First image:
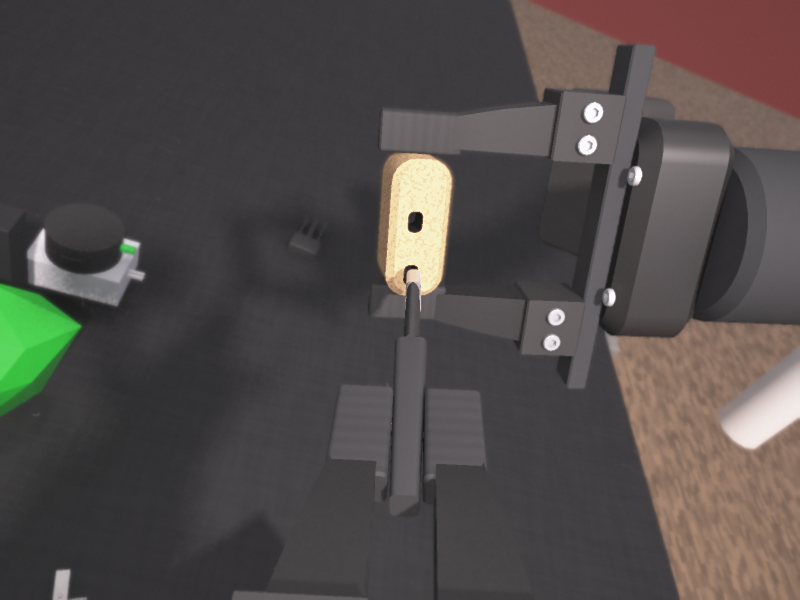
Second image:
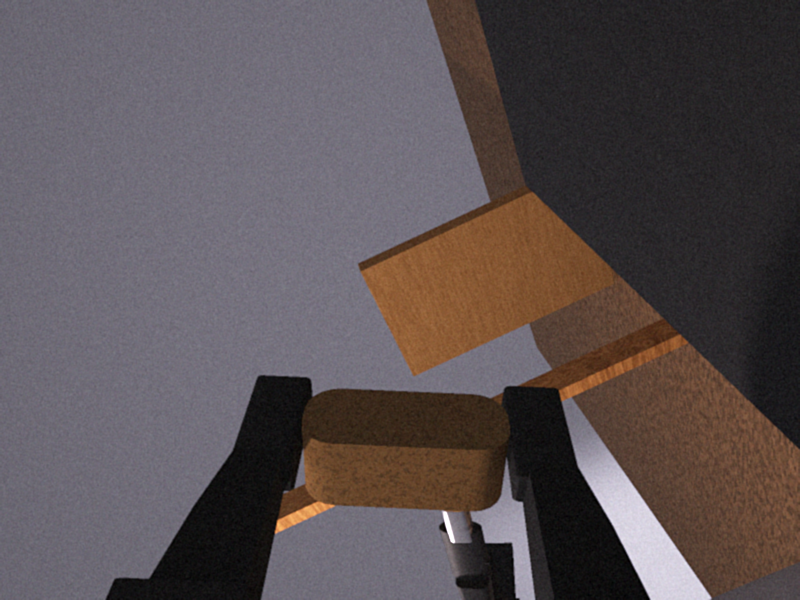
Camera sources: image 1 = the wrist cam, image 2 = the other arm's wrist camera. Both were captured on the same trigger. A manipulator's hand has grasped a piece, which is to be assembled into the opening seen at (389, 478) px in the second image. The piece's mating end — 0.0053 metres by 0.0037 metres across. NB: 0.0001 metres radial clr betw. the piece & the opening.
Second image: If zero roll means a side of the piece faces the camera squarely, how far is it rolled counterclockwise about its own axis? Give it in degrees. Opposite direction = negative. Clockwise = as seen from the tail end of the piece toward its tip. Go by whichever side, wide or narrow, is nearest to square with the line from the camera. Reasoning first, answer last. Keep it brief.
Across its tip, its midline runs from (440, 503) to (467, 503)
Square to the camera, that would run from (440, 507) to (467, 500)
So it's rolled about 17° counterclockwise
So: 17

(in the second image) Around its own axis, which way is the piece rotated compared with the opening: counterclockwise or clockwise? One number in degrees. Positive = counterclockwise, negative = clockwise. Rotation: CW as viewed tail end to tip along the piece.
7

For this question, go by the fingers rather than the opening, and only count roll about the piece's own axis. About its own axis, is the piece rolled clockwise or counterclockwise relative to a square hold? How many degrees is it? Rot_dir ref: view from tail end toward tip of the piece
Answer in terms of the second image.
3 degrees counterclockwise

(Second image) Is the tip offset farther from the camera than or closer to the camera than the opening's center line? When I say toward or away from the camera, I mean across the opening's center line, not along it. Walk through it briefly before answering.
The second image: tip at (454, 503), opening at (389, 478)
The first image: tip at (414, 278), opening at (415, 222)
Let g be the gap along the axis, d the offset away from the second image's camera, and s the offset to the right in the second image
s ≈ 12.7 mm
In the second image it looks 4.5 mm out along the axis: 0.72 g - 0.7 d + 0.05 s = 4.5
In the first image it looks -9.0 mm across the axis (right is positive): -0.77 d - 0.64 s = -9.0
Solving: g = 6.5 mm, d = 1.1 mm
So: Farther

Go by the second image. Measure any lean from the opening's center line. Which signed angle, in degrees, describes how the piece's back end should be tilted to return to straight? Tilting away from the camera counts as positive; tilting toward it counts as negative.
-13°
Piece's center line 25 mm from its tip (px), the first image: (411, 338)
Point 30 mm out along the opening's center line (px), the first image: (445, 259)
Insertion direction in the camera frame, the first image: [-0.19, -0.38, 0.91]
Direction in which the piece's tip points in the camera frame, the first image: [0.04, -0.56, 0.83]
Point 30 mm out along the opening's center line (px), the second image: (387, 582)
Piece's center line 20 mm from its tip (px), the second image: (467, 553)
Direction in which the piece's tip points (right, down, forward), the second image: [-0.20, -0.75, -0.63]
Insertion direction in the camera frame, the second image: [0.03, -0.88, -0.47]
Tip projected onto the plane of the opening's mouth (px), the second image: (456, 479)
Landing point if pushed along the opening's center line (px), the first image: (408, 269)
